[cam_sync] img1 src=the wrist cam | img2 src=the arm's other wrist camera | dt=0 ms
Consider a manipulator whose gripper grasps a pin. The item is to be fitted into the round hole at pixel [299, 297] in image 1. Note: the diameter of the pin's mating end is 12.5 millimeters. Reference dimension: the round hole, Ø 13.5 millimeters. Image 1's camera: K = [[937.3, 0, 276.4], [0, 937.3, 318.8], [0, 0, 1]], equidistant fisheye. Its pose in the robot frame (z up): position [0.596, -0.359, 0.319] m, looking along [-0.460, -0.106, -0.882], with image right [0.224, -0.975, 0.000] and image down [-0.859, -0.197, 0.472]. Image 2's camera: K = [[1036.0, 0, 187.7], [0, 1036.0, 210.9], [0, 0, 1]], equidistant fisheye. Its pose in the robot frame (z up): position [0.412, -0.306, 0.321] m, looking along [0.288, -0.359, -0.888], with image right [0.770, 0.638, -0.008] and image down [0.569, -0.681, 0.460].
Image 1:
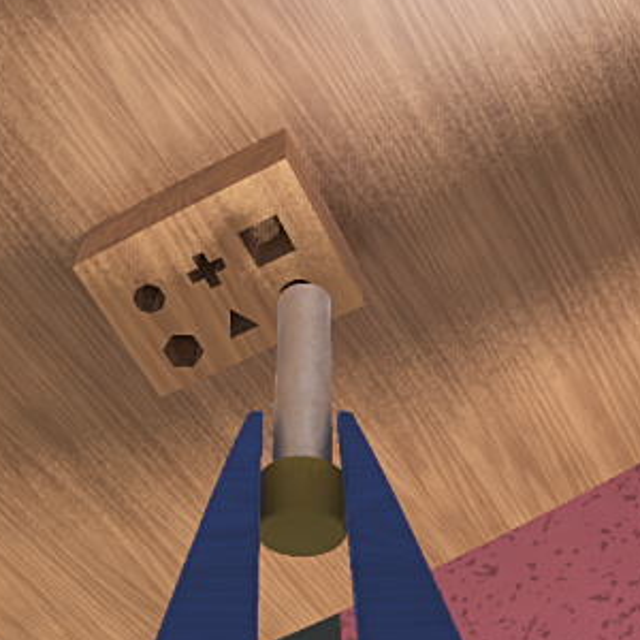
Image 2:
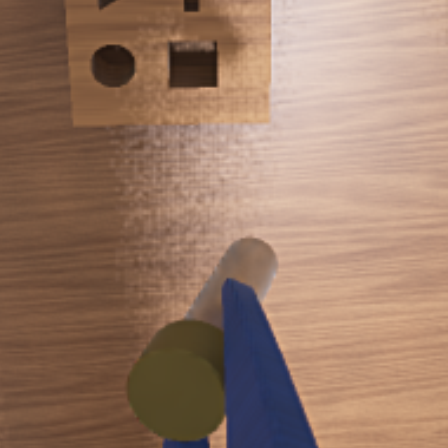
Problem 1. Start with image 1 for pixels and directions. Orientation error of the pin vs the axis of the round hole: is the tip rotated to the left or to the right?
right
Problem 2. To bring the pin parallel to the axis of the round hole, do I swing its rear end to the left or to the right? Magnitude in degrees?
right, 3°
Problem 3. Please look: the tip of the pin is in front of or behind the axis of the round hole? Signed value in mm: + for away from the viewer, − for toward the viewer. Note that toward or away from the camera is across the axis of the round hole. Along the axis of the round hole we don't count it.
-40.8
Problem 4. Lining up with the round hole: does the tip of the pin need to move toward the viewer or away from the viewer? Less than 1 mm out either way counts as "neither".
away
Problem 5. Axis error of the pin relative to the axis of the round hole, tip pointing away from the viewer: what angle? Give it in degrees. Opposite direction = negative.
-16
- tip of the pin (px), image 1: (304, 302)
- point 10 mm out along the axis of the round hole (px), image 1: (299, 310)
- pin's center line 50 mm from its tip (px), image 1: (302, 471)
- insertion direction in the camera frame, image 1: [0.00, -0.47, 0.88]
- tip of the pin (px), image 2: (250, 263)
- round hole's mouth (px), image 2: (113, 66)
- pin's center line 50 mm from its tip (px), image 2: (197, 358)
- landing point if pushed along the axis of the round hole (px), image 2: (238, 121)
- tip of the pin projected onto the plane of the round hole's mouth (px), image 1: (297, 184)
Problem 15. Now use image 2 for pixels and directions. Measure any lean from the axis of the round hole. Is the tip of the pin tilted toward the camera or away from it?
away
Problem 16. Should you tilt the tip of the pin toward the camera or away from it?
toward
